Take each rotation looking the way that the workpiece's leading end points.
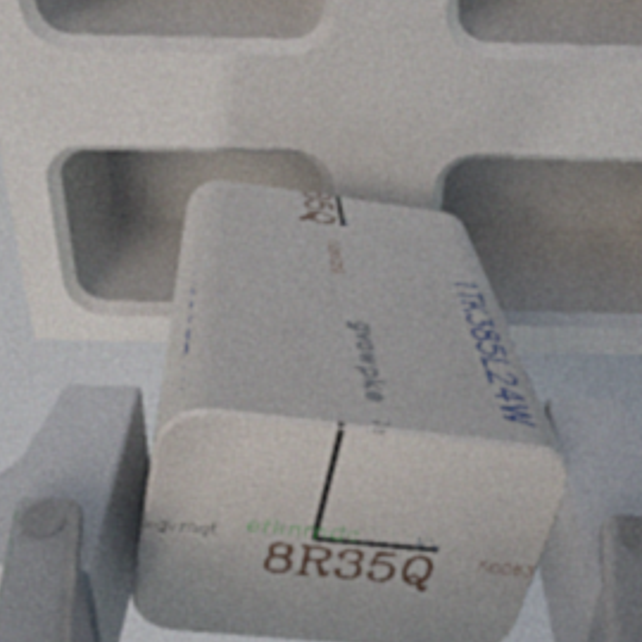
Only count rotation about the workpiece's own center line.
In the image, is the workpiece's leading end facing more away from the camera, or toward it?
away
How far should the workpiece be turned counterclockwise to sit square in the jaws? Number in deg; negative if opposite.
10.3
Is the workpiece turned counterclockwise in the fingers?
no
